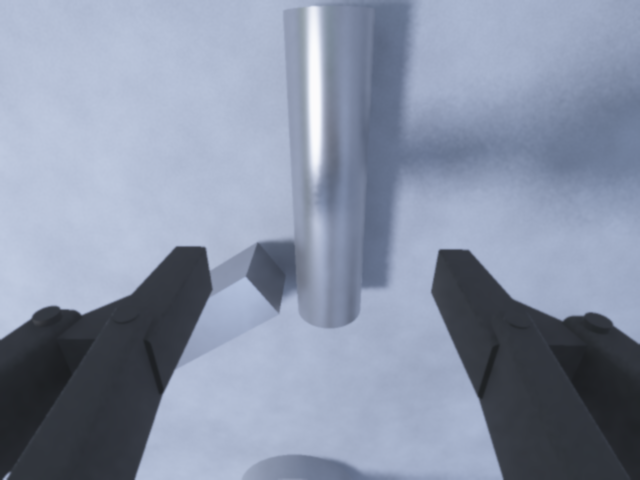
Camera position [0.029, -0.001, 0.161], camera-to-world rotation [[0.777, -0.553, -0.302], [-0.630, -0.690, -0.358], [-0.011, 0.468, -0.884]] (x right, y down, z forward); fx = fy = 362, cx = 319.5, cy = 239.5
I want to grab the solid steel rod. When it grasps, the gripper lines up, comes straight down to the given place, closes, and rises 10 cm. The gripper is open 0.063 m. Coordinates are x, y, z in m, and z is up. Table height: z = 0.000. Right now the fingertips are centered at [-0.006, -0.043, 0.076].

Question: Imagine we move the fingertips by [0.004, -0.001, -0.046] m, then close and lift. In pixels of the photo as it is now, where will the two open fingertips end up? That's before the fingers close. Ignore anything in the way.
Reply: [251, 200] and [412, 202]

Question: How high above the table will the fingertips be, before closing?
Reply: 0.029 m

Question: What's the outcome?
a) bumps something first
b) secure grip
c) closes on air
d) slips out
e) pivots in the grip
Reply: d

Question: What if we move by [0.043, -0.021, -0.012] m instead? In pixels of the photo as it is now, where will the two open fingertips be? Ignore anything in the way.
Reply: [372, 218] and [586, 220]

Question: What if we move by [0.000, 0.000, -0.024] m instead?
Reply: [229, 231] and [415, 233]

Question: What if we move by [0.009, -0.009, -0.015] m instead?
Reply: [264, 247] and [463, 250]

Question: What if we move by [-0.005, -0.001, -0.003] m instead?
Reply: [202, 275] and [417, 277]

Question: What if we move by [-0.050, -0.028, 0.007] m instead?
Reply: [162, 415] and [351, 418]

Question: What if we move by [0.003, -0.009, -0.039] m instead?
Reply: [260, 227] and [425, 228]

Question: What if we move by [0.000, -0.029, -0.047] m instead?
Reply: [291, 256] and [440, 257]

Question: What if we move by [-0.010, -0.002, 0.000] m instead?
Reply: [191, 293] and [407, 296]
